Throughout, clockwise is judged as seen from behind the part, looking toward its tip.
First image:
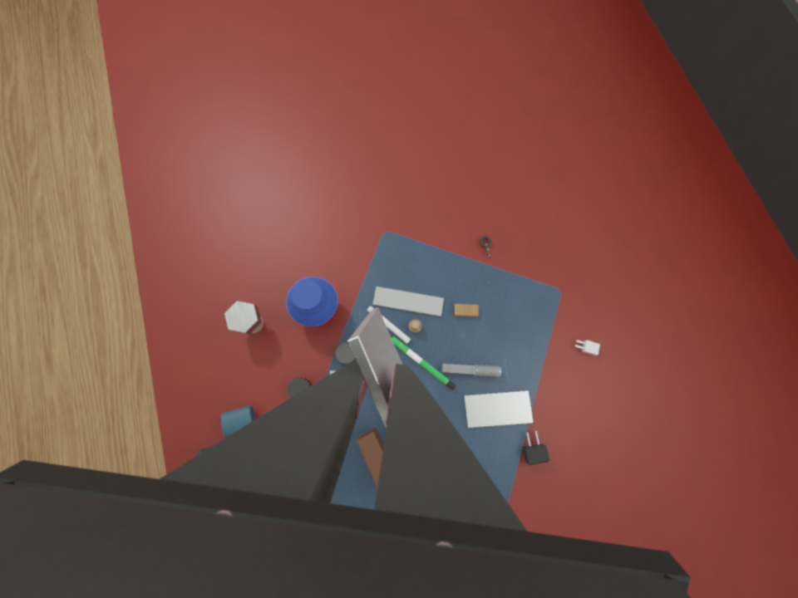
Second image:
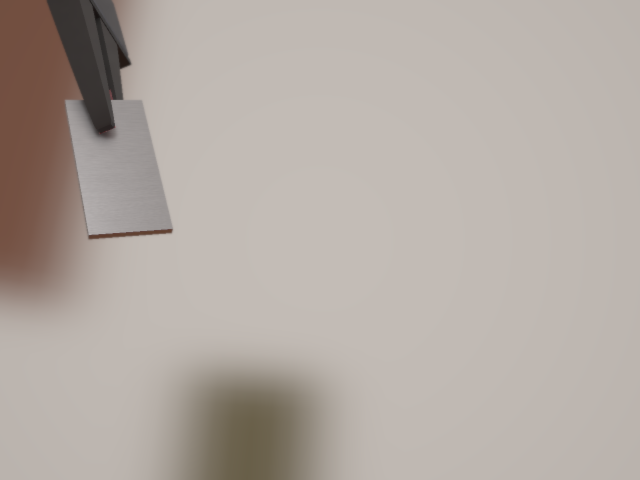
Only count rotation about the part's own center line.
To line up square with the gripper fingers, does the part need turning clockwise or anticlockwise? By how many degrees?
clockwise, 30°
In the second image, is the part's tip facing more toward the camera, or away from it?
toward
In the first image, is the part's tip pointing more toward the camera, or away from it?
away
